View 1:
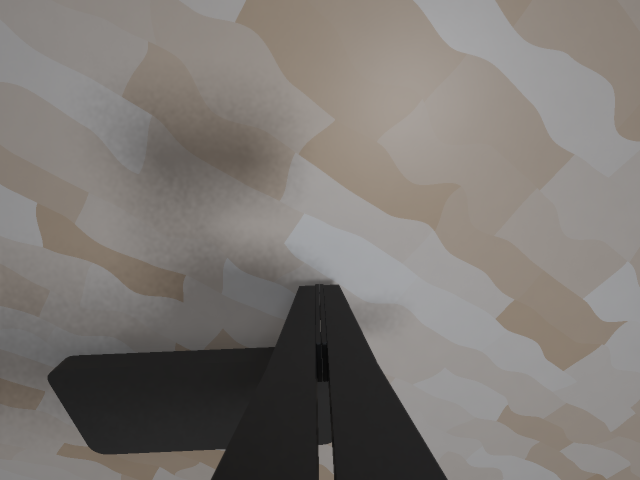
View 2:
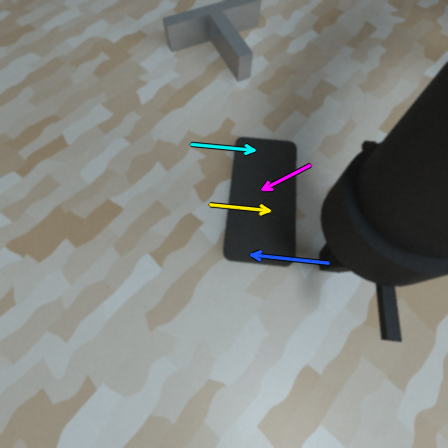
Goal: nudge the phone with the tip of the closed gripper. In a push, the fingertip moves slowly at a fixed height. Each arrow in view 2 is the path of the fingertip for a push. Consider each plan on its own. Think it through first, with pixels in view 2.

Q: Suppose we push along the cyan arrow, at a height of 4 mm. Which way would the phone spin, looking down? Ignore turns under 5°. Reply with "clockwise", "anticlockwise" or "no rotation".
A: Center of mass: [262, 196]
Path: [191, 144] to [253, 150]
Looking along the push, its line passes 56 mm left of the center of mass.
Pushing on the left turns it clockwise.
Answer: clockwise

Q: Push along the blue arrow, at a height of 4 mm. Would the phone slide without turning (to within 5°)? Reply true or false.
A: Center of mass: [262, 196]
Path: [328, 263] to [252, 254]
Looking along the push, its line passes 63 mm left of the center of mass.
Pushing on the left turns it clockwise.
Answer: false
